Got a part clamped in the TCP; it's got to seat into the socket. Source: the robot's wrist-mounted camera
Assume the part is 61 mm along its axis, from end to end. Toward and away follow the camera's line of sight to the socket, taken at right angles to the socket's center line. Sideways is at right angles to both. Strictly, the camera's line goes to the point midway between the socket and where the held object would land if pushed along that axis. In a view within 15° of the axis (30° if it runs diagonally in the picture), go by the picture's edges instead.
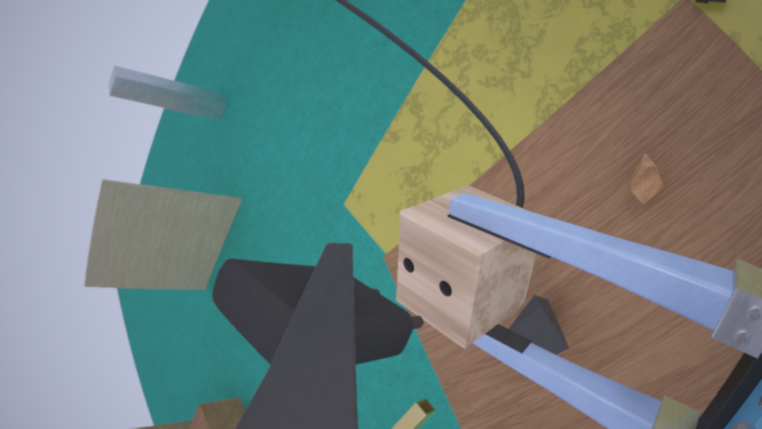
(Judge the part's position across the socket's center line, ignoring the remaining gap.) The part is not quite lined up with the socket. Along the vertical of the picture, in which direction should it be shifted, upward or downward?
Upward
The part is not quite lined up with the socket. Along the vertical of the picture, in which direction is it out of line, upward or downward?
Downward
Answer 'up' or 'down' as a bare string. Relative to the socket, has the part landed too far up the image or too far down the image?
down
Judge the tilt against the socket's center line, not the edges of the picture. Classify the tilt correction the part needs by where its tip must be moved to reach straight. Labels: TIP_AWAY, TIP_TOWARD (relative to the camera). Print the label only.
TIP_TOWARD
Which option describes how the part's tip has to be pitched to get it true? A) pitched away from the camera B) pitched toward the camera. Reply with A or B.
B
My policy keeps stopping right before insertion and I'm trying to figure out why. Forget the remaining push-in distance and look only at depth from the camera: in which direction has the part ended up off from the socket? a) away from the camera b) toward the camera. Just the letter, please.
b
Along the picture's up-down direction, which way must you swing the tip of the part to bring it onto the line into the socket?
Upward
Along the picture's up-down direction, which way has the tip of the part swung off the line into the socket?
Downward
